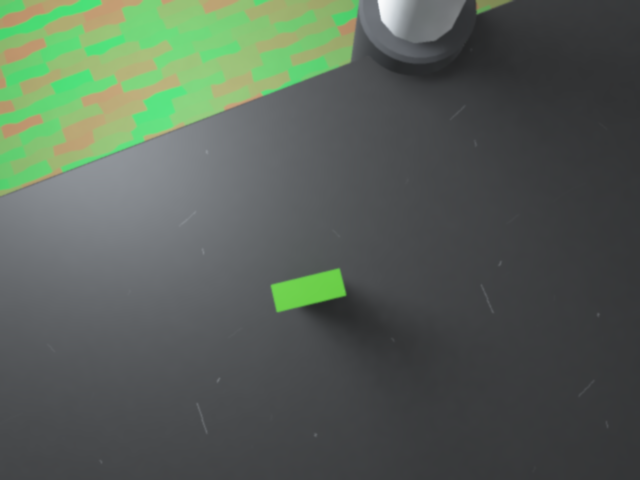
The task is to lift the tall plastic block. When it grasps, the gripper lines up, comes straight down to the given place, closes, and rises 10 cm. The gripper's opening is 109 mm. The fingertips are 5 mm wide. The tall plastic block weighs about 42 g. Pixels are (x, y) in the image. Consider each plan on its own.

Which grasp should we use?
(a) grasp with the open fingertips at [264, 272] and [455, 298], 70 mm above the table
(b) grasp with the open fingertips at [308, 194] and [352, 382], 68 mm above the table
(b)
